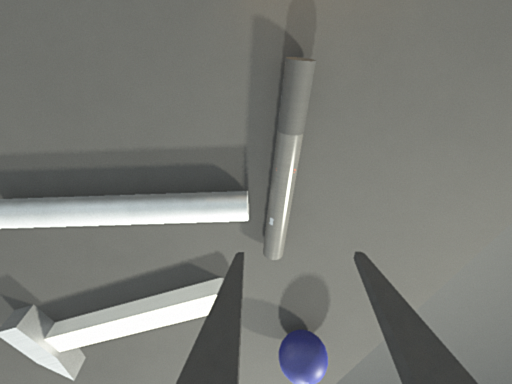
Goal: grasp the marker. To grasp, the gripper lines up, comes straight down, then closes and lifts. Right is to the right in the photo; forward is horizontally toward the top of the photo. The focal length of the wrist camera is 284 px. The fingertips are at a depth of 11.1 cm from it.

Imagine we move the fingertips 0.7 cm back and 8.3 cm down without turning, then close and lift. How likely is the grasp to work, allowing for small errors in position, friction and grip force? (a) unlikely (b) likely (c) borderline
c
